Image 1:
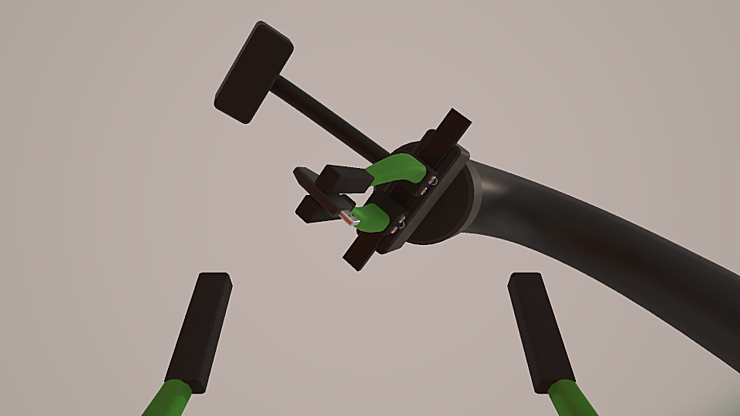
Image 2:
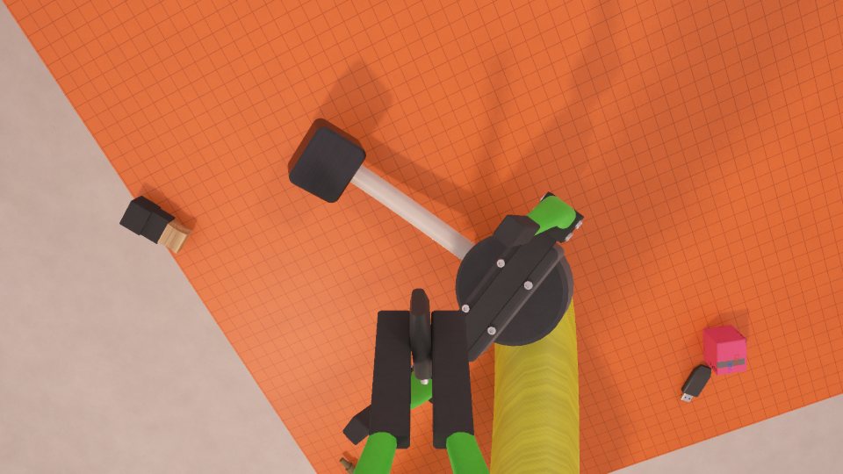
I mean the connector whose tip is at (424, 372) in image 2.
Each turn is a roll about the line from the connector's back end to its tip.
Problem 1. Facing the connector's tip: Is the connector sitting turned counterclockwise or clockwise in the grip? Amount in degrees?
0°
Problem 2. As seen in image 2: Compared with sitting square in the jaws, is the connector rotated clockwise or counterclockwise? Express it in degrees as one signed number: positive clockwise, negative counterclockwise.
0
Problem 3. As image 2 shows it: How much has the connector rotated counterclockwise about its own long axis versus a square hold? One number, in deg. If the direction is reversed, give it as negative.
0
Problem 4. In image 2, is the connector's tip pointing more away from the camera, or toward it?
away
